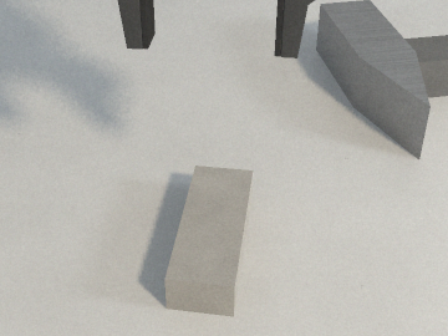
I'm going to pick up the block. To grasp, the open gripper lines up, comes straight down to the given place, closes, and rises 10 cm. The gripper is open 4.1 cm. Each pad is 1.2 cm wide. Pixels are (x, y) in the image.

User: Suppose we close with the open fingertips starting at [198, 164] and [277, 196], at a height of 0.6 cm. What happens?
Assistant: It slips out as the fingers close.
